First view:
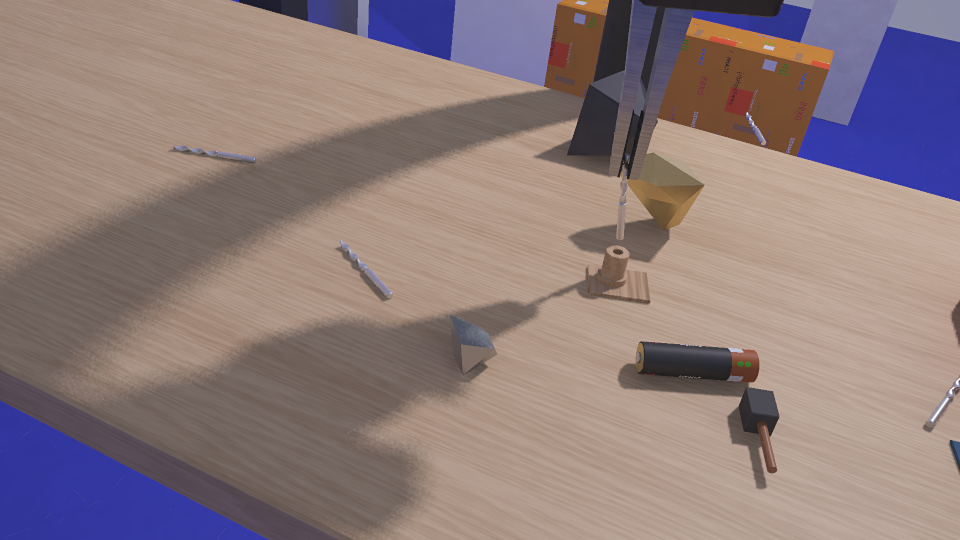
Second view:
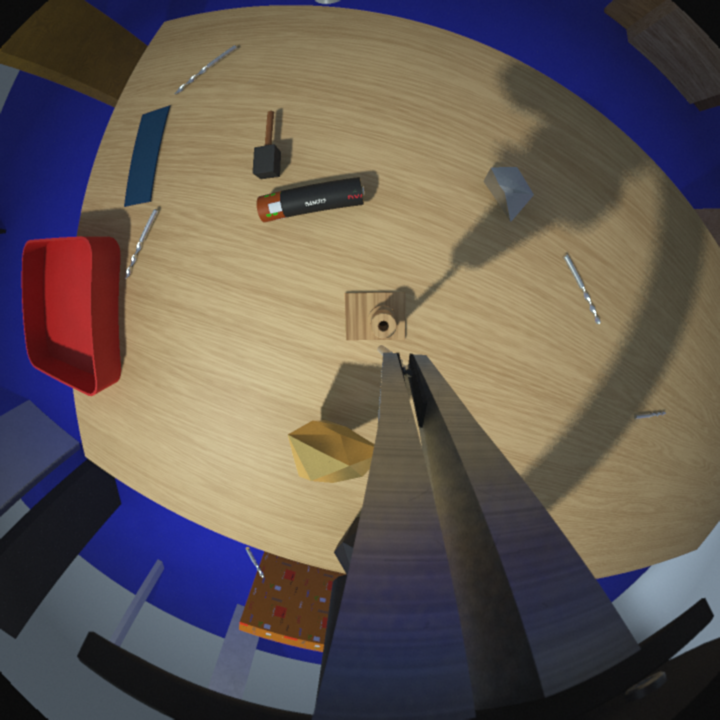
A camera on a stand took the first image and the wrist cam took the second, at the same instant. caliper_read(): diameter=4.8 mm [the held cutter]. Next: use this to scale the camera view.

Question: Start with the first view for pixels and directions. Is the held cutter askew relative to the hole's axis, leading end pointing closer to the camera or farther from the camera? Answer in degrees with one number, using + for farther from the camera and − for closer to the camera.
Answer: 8

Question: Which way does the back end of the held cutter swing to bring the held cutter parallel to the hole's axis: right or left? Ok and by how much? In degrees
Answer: right, 7°

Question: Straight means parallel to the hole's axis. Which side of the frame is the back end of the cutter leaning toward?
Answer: Left

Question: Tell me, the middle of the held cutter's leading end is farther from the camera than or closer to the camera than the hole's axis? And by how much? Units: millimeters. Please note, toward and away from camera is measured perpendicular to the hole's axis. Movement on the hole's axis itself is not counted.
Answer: farther, 13.4 mm

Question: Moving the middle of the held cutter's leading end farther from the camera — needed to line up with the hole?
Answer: no
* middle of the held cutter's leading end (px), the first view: (619, 238)
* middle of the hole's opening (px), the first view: (617, 251)
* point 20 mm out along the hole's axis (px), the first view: (624, 224)
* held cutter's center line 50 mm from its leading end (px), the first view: (624, 173)
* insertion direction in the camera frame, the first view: [-0.10, 0.81, 0.57]
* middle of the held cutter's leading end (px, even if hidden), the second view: (381, 349)
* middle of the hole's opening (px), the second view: (383, 326)
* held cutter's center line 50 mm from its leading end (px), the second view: (401, 365)
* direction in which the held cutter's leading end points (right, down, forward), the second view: [-0.10, -0.18, 0.98]
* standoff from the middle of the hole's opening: 1.8 mm
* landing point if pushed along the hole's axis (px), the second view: (381, 348)
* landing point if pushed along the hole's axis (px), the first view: (619, 240)

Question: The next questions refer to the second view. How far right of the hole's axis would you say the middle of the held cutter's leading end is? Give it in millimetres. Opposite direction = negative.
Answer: -1.2
